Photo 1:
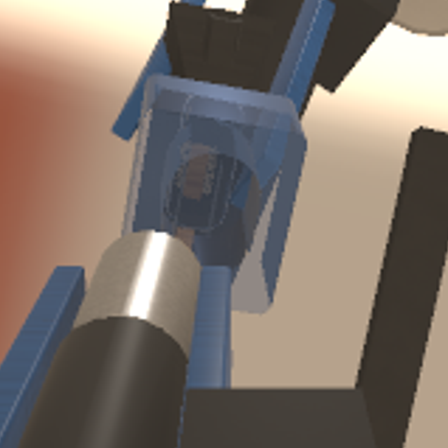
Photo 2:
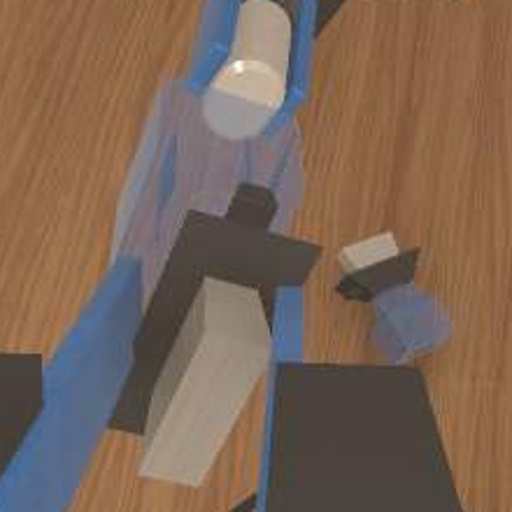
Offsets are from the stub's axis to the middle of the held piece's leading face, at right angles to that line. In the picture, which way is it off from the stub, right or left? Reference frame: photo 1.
right
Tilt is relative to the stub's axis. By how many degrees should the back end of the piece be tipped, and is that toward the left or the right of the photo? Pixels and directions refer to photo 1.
6°, toward the right.
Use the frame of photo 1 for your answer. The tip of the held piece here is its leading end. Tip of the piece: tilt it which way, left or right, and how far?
6° to the left
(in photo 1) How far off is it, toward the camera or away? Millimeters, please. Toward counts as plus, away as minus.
+3.1 mm
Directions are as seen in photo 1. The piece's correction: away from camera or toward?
Away from the camera.
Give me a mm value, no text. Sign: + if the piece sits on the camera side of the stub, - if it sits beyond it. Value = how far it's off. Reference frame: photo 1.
3.1
